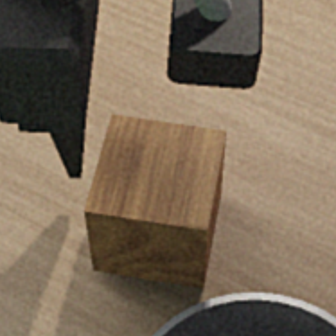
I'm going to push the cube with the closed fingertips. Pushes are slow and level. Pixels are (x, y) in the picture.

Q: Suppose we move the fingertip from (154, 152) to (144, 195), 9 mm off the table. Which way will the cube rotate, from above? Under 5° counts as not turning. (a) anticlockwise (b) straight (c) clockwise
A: a
